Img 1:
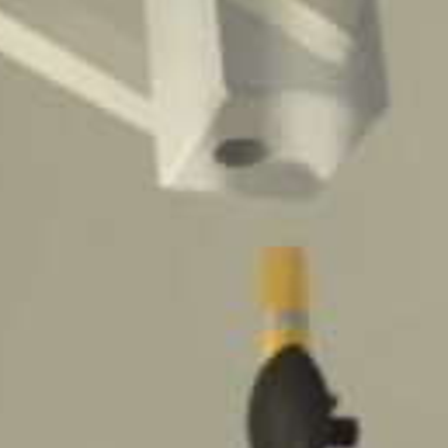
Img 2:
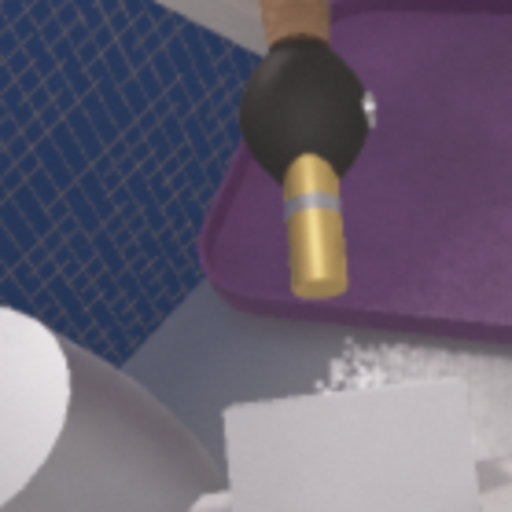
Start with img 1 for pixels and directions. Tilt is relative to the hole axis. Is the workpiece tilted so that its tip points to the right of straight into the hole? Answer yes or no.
yes

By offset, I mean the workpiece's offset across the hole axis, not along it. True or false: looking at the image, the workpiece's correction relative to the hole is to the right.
False

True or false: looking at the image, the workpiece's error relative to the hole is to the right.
True

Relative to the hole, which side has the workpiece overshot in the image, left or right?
Right

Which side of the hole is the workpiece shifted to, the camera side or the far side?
The camera side, 2 mm.
